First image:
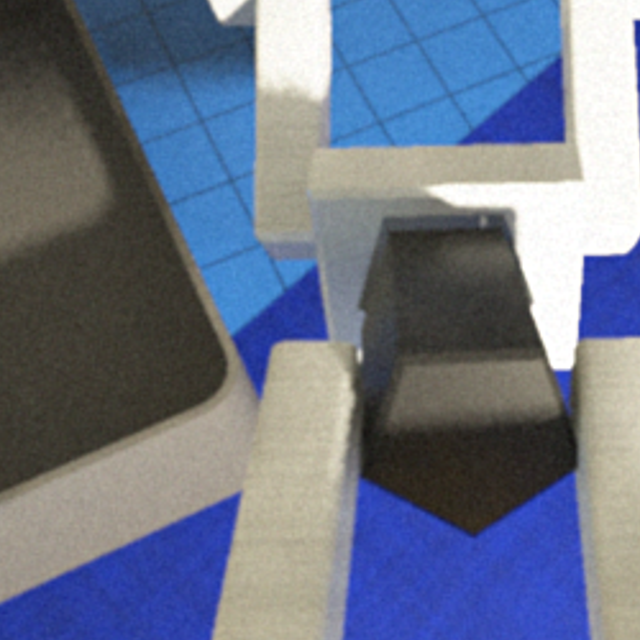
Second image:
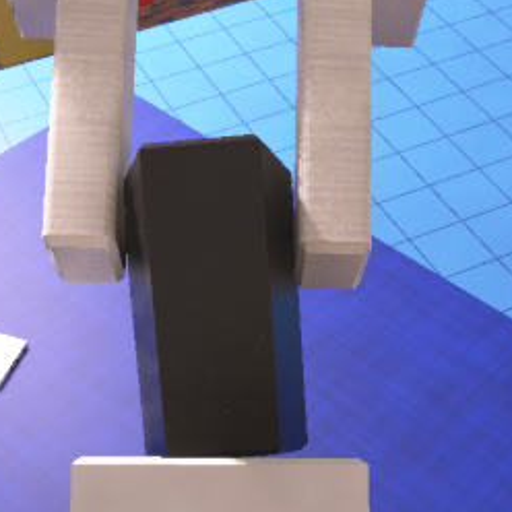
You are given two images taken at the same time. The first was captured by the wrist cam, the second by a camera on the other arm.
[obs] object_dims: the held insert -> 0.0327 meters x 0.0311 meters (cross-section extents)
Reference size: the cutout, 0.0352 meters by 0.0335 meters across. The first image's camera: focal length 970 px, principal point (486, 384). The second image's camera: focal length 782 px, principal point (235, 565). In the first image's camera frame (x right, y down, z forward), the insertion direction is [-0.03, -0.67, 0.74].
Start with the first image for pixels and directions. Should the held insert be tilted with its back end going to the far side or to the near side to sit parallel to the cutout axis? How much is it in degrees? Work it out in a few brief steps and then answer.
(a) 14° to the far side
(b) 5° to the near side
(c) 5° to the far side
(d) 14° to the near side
Tip at (446, 297)
50 mm back along its center line: (472, 432)
If it were straight, that would be at (446, 499)
The difference has a component of 58.0 px to the near side
At about 4.66 px/mm, that's 58.0 / 4.66 = 12.4 mm
Its back end leans asin(12.4 / 50) = 14° that way, so its tip points to the far side
=> a
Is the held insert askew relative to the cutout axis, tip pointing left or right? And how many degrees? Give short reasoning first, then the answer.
Tip at (446, 297)
50 mm back along its center line: (472, 432)
If it were straight, that would be at (446, 499)
The difference has a component of 24.9 px right
At about 6.83 px/mm, that's 24.9 / 6.83 = 3.6 mm
Its back end leans asin(3.6 / 50) = 4° that way, so its tip points left
=> Left, 4°
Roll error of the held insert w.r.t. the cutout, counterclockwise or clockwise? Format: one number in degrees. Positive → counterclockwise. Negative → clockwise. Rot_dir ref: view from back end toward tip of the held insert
-2
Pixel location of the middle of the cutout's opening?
(446, 282)
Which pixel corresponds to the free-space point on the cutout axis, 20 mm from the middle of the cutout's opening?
(446, 349)
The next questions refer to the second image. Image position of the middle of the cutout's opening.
(226, 478)
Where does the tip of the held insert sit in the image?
(226, 456)
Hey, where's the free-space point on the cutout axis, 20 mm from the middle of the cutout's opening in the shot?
(226, 377)
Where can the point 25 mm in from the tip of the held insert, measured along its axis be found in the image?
(215, 323)
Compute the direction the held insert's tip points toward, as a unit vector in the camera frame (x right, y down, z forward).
[0.08, 0.98, 0.17]
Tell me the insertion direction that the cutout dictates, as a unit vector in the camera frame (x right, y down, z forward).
[0.00, 1.00, -0.08]
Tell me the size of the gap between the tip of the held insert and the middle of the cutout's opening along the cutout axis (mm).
4.5 mm
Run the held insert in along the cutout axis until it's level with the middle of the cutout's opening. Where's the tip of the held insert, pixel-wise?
(226, 479)
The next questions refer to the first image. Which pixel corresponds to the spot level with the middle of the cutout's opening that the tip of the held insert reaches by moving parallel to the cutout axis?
(446, 283)
